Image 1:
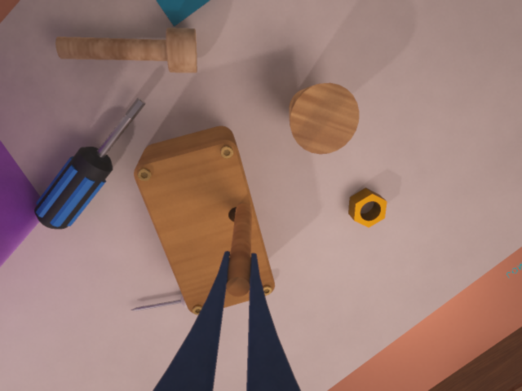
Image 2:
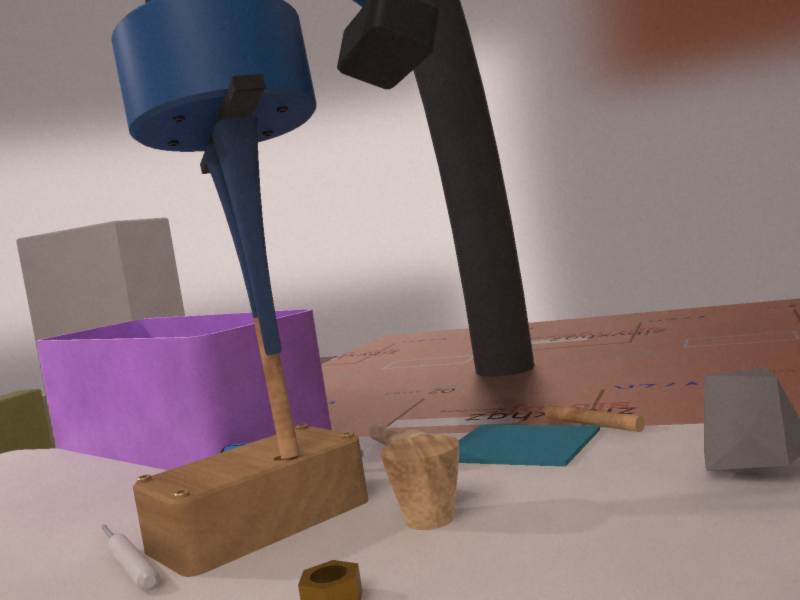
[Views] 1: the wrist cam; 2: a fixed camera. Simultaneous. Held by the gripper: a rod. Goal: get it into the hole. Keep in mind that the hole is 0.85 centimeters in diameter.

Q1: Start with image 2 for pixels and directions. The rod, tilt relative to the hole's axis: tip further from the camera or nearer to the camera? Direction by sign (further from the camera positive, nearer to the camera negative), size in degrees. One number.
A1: -8
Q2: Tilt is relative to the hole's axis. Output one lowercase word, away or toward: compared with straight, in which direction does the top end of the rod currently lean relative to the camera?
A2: away
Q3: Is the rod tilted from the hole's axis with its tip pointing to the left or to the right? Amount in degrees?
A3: 2° right
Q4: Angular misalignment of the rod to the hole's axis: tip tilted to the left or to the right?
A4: right
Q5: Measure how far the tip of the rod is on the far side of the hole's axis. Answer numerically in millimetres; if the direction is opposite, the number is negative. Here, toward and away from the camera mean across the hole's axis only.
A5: -3
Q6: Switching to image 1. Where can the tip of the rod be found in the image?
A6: (244, 210)
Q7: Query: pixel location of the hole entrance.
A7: (236, 214)
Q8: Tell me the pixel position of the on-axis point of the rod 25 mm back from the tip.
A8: (242, 235)
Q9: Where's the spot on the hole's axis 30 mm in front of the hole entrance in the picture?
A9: (243, 245)
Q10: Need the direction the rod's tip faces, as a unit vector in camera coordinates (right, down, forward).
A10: [-0.01, -0.39, 0.92]
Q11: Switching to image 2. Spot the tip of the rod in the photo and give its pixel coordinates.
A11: (290, 456)
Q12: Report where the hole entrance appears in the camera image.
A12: (283, 457)
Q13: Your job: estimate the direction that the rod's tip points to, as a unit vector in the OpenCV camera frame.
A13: [0.20, 0.98, -0.04]
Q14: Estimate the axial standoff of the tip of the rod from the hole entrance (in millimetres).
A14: 1
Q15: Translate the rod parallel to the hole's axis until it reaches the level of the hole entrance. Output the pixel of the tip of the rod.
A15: (290, 457)
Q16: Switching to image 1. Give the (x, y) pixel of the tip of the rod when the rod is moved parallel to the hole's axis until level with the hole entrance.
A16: (243, 209)
